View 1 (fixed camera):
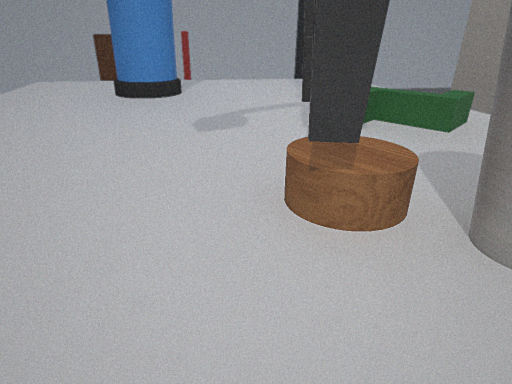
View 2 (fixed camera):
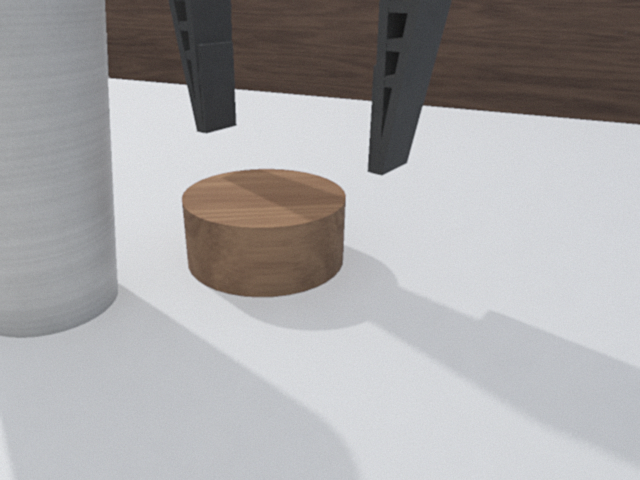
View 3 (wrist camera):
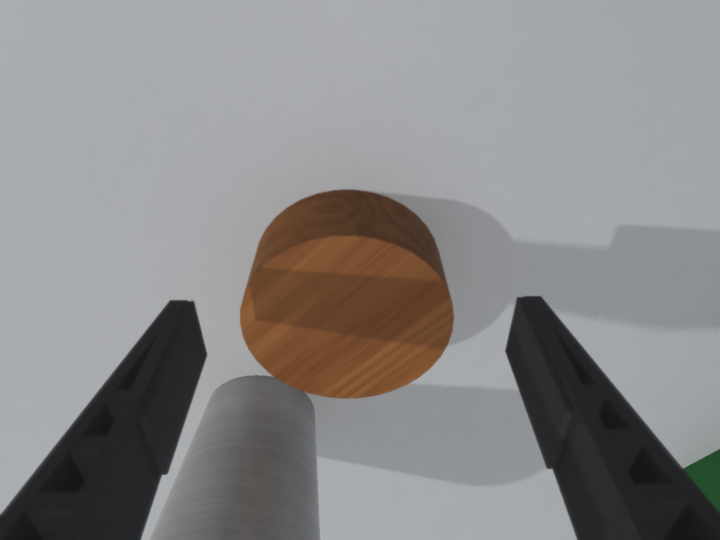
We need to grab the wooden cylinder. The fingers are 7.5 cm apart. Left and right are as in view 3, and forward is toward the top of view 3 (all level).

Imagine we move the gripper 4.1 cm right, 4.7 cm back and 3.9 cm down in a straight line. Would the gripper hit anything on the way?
Yes.
